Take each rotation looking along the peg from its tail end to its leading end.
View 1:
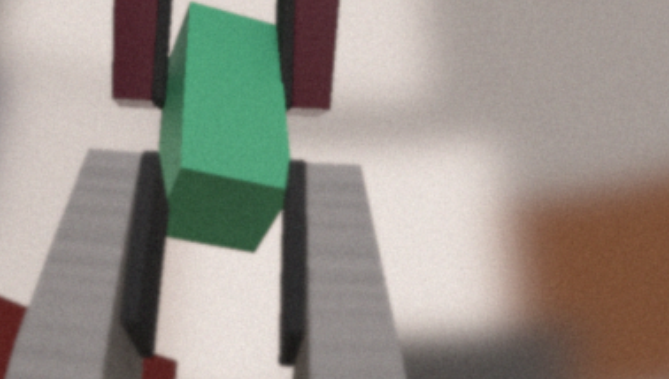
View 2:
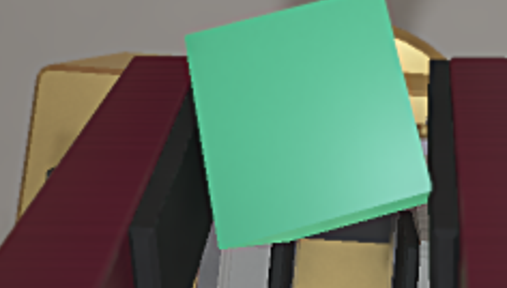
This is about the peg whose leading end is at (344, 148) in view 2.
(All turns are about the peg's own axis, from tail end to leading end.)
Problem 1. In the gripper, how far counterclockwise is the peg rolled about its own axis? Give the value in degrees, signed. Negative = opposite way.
14.8
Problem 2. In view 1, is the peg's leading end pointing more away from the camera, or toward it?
toward
